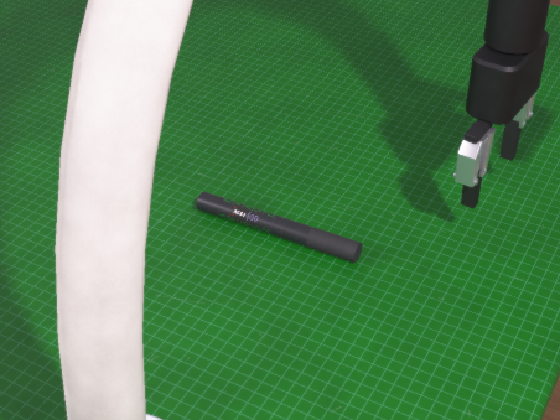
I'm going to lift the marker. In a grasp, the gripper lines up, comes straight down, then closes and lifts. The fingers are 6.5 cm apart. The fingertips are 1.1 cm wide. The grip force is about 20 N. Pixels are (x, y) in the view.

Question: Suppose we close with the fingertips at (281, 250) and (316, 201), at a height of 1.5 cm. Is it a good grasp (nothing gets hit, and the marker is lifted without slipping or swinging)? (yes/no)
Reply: no
